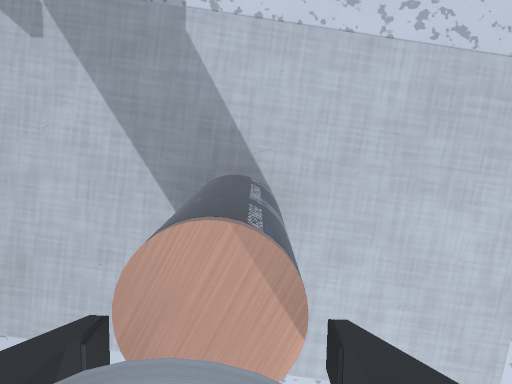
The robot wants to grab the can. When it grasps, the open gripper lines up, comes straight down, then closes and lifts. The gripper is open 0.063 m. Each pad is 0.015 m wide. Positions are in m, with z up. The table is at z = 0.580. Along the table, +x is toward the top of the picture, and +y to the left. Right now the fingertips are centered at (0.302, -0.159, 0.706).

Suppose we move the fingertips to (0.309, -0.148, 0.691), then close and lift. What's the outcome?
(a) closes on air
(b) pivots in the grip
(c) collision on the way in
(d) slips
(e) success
c

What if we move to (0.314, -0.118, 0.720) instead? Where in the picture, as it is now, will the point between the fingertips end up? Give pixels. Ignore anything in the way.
(55, 325)

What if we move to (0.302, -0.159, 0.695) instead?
(221, 324)

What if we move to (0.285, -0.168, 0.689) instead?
(252, 365)

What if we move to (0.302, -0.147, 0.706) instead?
(179, 342)
